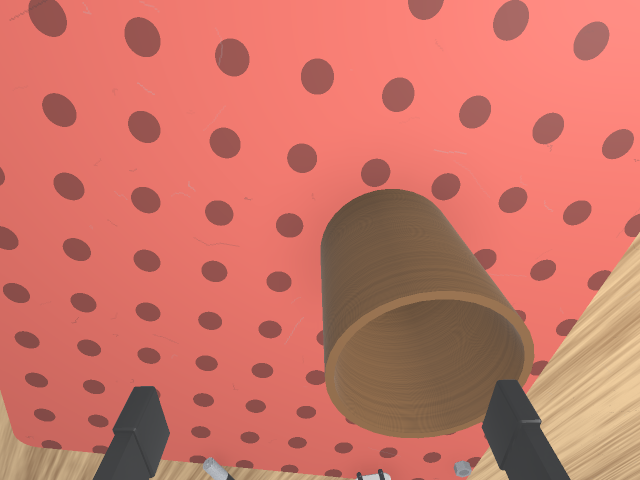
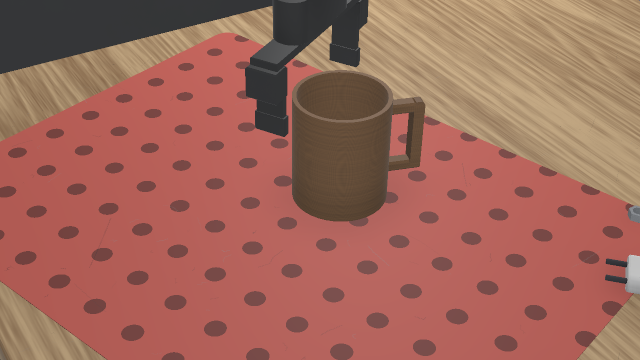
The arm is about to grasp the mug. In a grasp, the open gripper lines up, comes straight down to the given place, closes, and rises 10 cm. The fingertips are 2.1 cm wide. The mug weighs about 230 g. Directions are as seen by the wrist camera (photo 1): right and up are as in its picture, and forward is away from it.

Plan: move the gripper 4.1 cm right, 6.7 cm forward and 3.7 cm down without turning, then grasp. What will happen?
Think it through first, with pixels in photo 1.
Open fingertips: [301, 422] and [508, 418]
Their height above the table: 7.3 cm
Way in: clear.
The fingers overlap it by 0.9 cm from their tips.
They meet a corner or a slope.
That's too steep for friction to hold.
Answer: It slips out as the fingers close.

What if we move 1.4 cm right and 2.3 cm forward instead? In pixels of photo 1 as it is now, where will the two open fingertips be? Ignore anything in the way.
[224, 383] and [496, 378]

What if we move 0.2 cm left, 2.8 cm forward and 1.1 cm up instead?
[189, 349] and [452, 344]

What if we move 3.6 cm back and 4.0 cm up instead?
[96, 308] and [559, 301]

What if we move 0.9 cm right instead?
[190, 410] and [514, 404]

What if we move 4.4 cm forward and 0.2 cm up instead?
[206, 359] and [442, 355]

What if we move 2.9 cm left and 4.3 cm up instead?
[73, 275] and [398, 271]
